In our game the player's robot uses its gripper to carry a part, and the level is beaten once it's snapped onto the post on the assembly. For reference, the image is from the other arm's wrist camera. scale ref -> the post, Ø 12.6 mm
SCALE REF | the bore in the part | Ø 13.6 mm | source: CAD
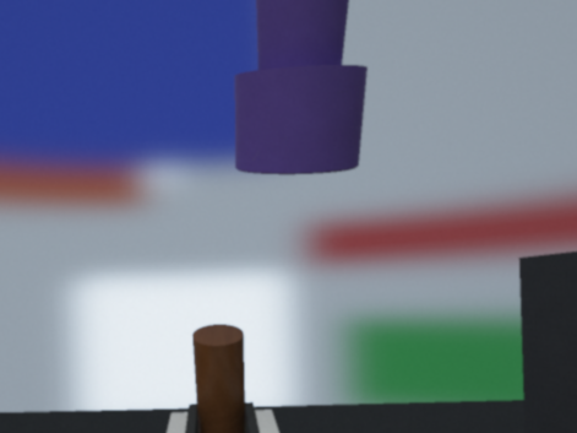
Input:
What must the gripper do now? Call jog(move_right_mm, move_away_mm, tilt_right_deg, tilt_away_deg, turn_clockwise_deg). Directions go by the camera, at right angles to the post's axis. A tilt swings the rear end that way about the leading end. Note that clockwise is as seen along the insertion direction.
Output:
jog(-16.4, 12.8, -1, 2, 0)
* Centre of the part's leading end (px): (295, 167)
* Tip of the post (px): (217, 334)
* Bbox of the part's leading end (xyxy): [235, 161, 358, 174]
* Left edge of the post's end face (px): (192, 334)
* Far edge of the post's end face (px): (219, 323)
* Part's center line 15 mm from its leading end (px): (298, 75)
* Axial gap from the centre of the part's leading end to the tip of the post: 39.0 mm
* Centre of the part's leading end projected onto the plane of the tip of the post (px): (292, 359)
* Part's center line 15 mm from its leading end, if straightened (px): (296, 76)
